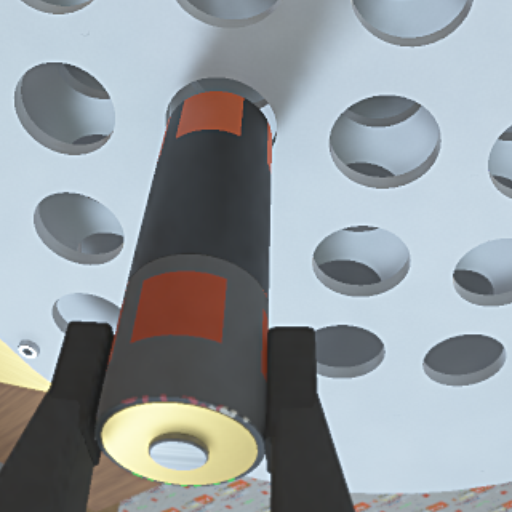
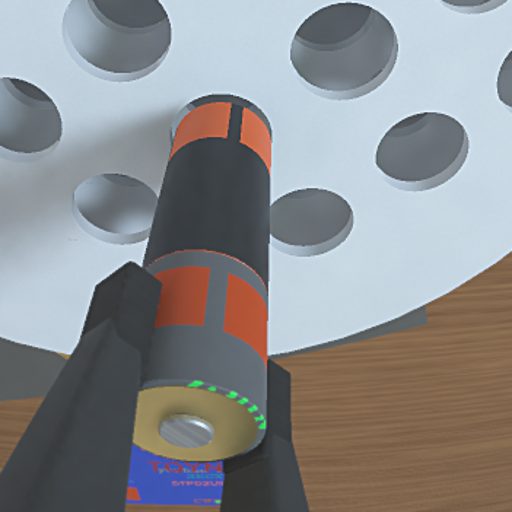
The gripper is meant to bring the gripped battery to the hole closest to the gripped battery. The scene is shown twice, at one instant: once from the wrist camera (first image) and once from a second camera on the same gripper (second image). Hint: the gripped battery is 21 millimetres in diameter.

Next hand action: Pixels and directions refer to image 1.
Swing the gripped battery's back end 4° to the left and 2° away from the viewer, pivoting on its tip. Then guide it straight in.
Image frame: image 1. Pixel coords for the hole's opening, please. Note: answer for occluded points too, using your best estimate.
(220, 126)
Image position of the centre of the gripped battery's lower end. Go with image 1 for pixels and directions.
(218, 137)
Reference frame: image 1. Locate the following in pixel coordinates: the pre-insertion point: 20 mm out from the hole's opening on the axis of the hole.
(204, 188)
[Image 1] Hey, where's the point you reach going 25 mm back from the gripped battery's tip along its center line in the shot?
(207, 217)
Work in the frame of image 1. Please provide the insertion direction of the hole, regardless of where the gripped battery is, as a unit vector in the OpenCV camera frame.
[0.08, -0.54, 0.84]
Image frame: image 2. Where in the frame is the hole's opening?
(221, 138)
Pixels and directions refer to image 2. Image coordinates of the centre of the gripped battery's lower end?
(222, 144)
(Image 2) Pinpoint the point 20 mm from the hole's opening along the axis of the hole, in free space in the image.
(220, 195)
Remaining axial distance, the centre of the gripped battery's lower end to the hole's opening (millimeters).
3 mm
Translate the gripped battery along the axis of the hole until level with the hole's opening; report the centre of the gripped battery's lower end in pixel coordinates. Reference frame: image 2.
(222, 136)
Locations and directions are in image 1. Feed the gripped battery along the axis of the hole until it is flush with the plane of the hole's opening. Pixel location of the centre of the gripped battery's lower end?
(220, 129)
